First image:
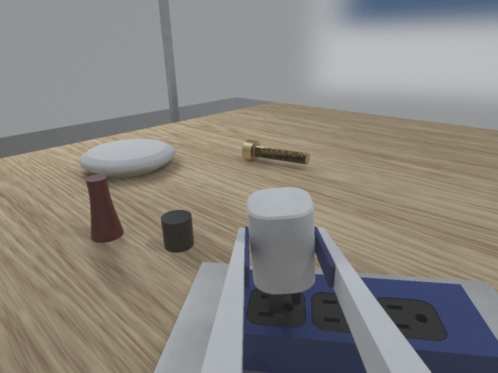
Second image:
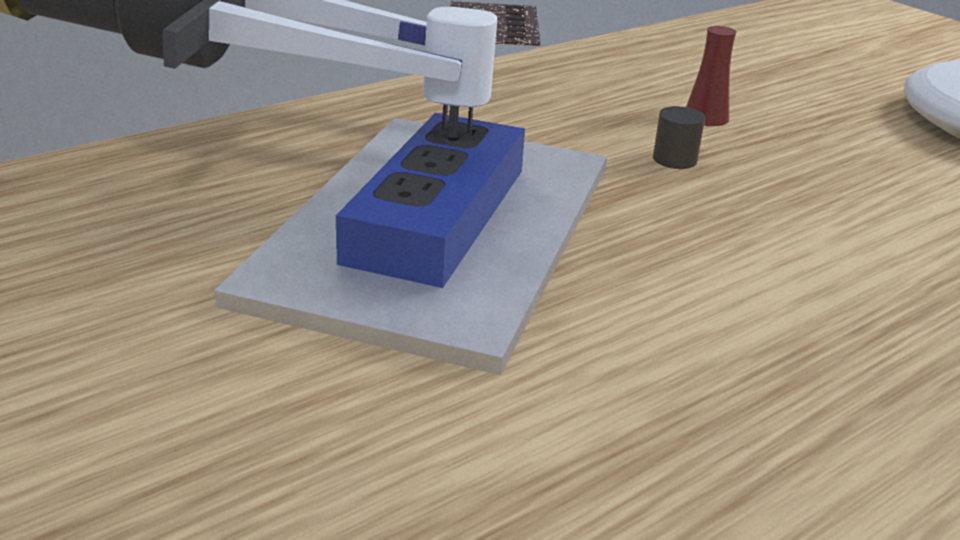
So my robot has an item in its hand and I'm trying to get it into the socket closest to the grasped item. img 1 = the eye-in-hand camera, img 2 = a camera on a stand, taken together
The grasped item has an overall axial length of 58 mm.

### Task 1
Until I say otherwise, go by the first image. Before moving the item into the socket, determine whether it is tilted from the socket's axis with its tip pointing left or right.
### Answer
Right
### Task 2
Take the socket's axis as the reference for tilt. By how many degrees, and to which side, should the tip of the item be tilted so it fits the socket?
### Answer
4° to the left
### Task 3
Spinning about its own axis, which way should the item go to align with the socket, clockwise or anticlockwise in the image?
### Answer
It should go clockwise.
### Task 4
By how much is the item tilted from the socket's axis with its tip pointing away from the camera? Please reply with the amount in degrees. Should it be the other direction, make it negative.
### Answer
0
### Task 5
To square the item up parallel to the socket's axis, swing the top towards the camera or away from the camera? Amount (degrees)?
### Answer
0 degrees
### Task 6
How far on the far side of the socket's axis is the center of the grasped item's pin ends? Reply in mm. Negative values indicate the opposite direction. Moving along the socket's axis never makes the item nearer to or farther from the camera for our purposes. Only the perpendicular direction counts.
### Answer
0.0
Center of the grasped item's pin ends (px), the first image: (285, 303)
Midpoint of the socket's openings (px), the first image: (276, 306)
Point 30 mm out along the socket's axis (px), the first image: (277, 257)
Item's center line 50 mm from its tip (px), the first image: (280, 216)
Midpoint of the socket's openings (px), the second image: (457, 134)
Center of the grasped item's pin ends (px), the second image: (454, 132)
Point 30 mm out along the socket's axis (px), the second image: (459, 76)
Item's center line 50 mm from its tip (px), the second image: (461, 31)
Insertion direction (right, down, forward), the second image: [-0.05, 0.85, 0.52]
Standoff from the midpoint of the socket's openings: 2.4 mm
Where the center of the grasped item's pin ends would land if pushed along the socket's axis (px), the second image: (454, 137)
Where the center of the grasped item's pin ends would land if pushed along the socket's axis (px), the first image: (284, 306)
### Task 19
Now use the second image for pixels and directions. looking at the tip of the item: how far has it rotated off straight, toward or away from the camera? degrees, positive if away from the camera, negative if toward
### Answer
-4°
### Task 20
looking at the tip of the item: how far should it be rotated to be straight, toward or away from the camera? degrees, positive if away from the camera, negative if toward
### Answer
+4°
